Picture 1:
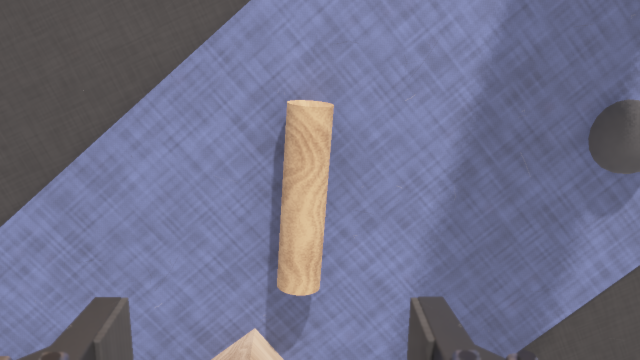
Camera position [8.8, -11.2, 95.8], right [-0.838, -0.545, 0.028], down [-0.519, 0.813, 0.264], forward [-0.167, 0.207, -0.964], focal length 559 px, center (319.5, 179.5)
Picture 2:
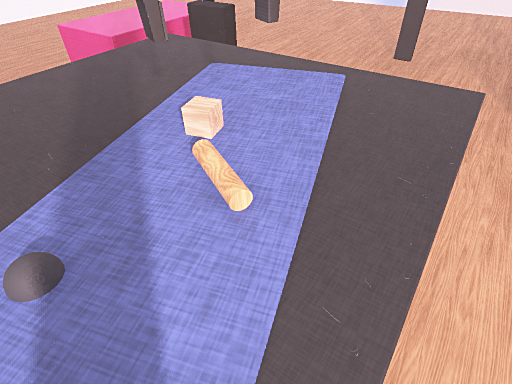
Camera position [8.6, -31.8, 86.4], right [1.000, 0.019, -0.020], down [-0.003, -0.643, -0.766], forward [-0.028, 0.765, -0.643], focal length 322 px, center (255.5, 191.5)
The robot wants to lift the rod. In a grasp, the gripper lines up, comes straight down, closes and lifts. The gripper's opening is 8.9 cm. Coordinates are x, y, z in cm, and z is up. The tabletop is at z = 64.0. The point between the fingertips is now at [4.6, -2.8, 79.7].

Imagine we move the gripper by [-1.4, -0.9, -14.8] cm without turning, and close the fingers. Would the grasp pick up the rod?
Yes.

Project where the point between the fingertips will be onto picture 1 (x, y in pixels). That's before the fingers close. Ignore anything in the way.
[313, 195]

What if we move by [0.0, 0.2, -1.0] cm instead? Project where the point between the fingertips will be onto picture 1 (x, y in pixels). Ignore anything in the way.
[270, 316]

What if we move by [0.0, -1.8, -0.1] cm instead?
[300, 284]
